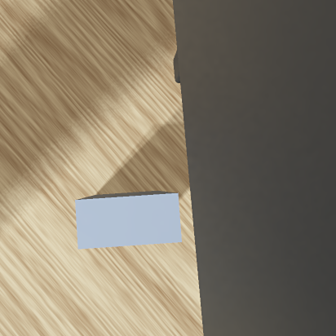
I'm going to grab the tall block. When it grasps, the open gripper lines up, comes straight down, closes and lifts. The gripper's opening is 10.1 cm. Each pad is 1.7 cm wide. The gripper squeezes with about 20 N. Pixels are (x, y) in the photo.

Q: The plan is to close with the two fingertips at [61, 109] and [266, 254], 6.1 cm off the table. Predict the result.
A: It slips out as the fingers close.
